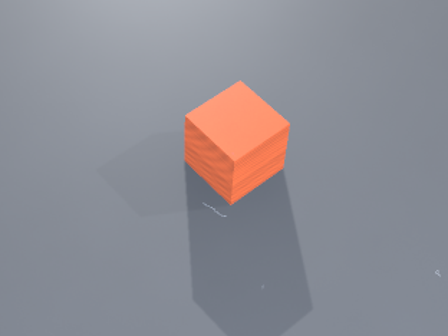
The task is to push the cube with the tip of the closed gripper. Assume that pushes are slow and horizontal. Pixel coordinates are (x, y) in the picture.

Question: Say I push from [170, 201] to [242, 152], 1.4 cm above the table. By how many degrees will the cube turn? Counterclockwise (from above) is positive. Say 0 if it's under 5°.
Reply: 24
